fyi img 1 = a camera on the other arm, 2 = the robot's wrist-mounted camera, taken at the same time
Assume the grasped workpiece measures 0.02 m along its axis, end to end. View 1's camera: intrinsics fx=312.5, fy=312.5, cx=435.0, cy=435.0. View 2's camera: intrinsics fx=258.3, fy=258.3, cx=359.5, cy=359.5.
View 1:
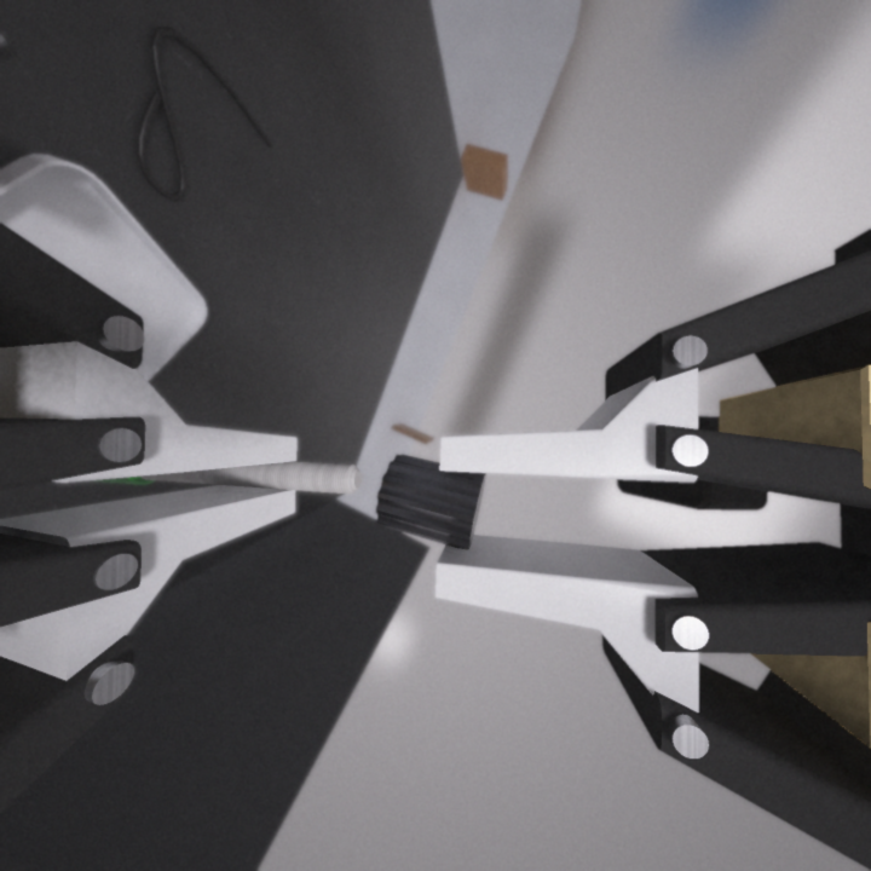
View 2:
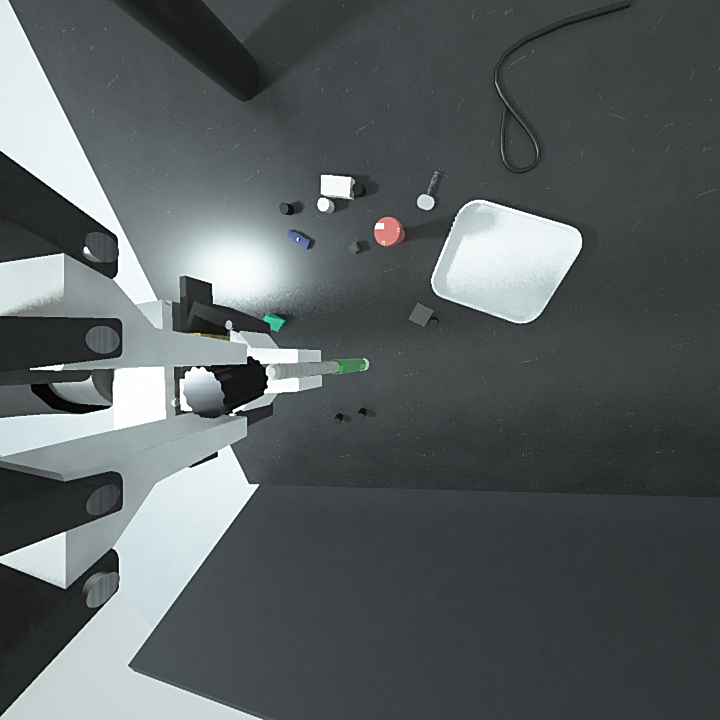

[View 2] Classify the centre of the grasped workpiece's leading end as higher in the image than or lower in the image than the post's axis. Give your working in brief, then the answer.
Leading end at (249, 377), post at (270, 372)
Gap along the axis ≈ 9.3 mm
Pushed straight on, it lands at (266, 375)
Its miss has a component of 3.0 px toward the bottom of the picture
Scale that way ≈ 2.5 px/mm
Offset = 3.0 / 2.5 = 1.2 mm
Answer: lower

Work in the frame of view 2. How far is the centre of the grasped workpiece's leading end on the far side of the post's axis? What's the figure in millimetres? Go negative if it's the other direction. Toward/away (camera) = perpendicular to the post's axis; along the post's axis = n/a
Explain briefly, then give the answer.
View 2: leading end at (249, 377), post at (270, 372)
View 1: leading end at (392, 489), post at (358, 479)
Let g be the gap along the axis, d the offset away from view 2's camera, and s the offset downward in view 2
s ≈ 1.2 mm
In view 2 it looks 7.4 mm out along the axis: 0.6 g + 0.8 d - 0.01 s = 7.4
In view 1 it looks 7.6 mm out along the axis: 0.9 g - 0.42 d + 0.1 s = 7.6
Solving: g = 9.4 mm, d = 2.2 mm
Answer: 2.2

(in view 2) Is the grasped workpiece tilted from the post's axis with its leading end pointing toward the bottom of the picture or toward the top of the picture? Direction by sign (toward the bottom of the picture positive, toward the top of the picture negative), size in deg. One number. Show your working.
Leading end at (249, 377)
10 mm back along its center line: (228, 385)
If it were straight, that would be at (228, 379)
The difference has a component of 5.2 px toward the bottom of the picture
At about 3.03 px/mm, that's 5.2 / 3.03 = 1.7 mm
Its tail end leans asin(1.7 / 10) = 10° that way, so its leading end points toward the top of the picture
Answer: -10

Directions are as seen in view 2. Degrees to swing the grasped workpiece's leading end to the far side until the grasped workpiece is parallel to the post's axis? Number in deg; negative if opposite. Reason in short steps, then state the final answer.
If it were straight, the grasped workpiece would be seen about 41° from end-on
It's seen about 44° from end-on
Its tail end leans 44 - 41 = 3° to the far side, so its leading end points to the near side
Answer: 3

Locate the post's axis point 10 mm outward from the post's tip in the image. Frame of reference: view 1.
(398, 482)

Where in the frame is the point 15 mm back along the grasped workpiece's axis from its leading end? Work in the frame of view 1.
(456, 505)

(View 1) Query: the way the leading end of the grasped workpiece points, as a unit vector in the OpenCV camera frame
[-0.95, -0.20, 0.23]

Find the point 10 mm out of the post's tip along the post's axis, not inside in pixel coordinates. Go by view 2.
(253, 373)

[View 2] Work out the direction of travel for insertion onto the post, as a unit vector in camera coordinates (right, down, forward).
[0.31, -0.01, 0.95]

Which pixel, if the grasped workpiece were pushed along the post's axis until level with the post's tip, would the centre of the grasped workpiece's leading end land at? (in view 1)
(353, 486)

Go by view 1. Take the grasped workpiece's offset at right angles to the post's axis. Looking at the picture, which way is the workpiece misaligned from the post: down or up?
Down

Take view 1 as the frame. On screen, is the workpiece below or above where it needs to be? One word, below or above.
below
